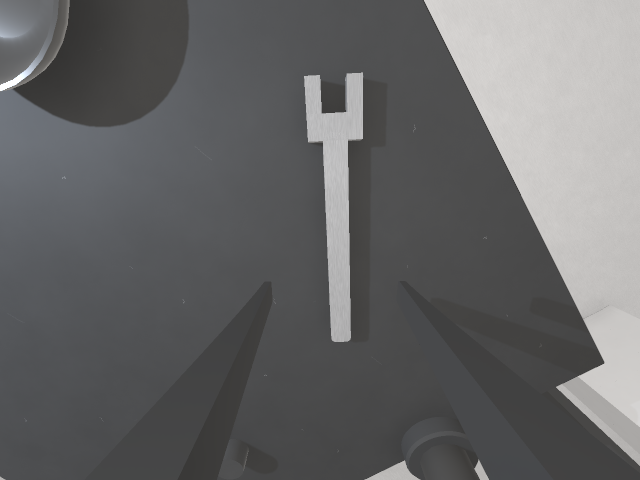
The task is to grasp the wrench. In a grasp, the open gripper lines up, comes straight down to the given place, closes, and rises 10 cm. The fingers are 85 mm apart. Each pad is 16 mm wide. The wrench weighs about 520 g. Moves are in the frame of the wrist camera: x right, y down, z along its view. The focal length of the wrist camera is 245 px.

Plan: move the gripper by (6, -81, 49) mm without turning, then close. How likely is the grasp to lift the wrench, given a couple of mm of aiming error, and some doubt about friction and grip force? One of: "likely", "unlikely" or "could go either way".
likely
